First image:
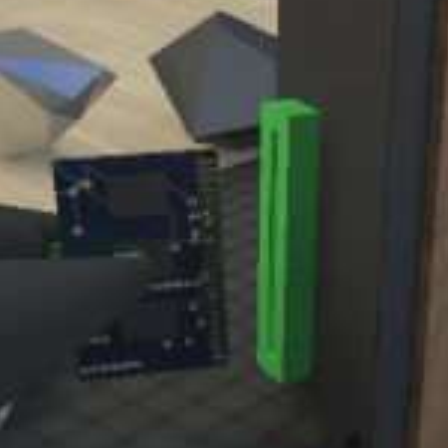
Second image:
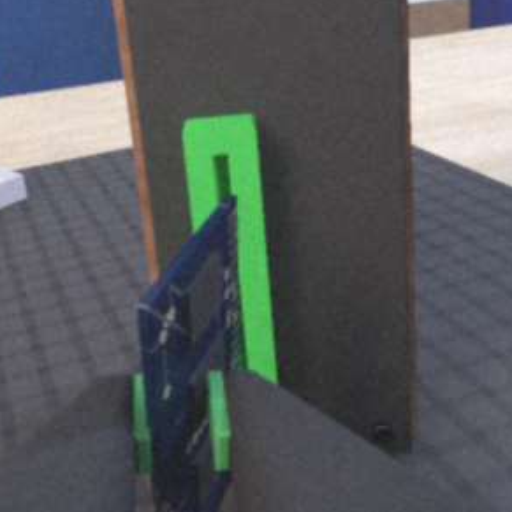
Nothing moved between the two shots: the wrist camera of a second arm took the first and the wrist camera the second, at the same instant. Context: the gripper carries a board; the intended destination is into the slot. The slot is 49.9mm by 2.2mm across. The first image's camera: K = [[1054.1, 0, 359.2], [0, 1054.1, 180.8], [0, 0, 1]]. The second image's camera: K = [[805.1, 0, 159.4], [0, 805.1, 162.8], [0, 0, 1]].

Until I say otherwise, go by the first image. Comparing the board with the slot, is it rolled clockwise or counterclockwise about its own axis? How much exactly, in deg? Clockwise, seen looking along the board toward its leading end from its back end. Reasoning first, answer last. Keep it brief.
Across its leading end, its midline runs from [216, 151] to [228, 361]
Matched to the slot, that would run from [216, 148] to [229, 366]
So it's rolled about 5° clockwise
Final answer: Clockwise, 5°

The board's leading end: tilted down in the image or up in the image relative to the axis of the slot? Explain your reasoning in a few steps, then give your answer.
Leading end at [223, 261]
10 mm back along its center line: [173, 266]
If it were straight, that would be at [176, 270]
The difference has a component of 4.7 px up in the image
At about 5.04 px/mm, that's 4.7 / 5.04 = 0.9 mm
Its back end leans asin(0.9 / 10) = 5° that way, so its leading end points down in the image
Final answer: Down

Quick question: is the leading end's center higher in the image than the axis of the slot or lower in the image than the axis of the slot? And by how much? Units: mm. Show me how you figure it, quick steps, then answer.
Leading end at [223, 261], slot at [272, 247]
Gap along the axis ≈ 11.0 mm
Pushed straight in, it lands at [271, 252]
Its miss has a component of 5.2 px down in the image
Scale that way ≈ 4.84 px/mm
Offset = 5.2 / 4.84 = 1.1 mm
Final answer: Lower, 1.1 mm

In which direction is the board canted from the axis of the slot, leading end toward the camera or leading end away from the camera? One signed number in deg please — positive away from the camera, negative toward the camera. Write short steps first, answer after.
If it were straight, the board would be seen about 67° from end-on
It's seen about 87° from end-on
Its back end leans 87 - 67 = 20° away from the camera, so its leading end points toward the camera
Final answer: -20
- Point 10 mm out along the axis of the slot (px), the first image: [227, 255]
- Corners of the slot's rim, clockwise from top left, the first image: [271, 129], [277, 132], [272, 356], [267, 352]
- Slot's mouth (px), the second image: [234, 294]
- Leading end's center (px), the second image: [236, 334]
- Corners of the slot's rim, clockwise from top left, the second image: [214, 156], [228, 155], [253, 418], [240, 419]
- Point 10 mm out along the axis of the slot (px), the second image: [235, 324]
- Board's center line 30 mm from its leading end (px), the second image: [157, 466]
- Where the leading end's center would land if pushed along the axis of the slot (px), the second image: [235, 300]
